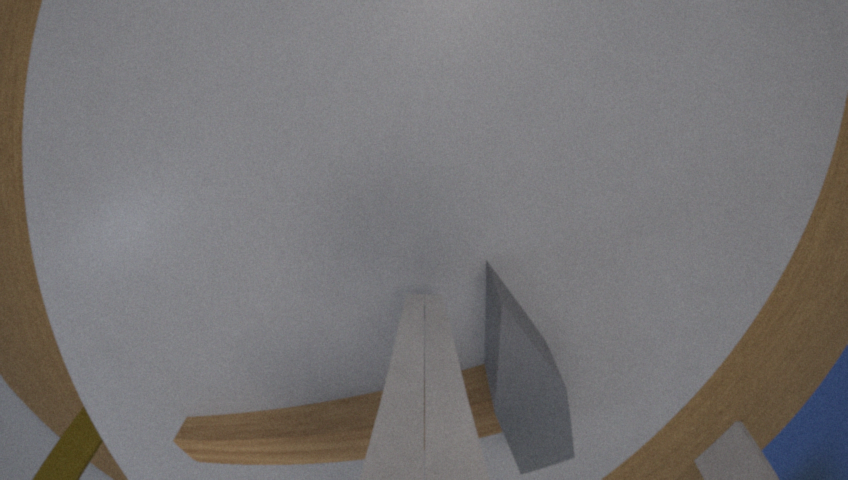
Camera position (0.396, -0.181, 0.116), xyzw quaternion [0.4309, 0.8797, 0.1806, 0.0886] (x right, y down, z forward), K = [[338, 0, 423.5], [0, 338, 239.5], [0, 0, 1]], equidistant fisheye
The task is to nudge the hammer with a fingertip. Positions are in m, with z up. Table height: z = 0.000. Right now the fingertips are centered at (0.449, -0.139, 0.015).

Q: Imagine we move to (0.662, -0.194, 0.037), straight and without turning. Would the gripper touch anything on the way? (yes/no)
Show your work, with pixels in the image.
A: Path of the gripper's tip: (424, 302) to (173, 462)
Height above the table: 0.015 m to 0.037 m
Nothing is in the way.
Answer: no

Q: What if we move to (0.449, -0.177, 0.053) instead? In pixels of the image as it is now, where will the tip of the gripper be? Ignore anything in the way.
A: (300, 308)
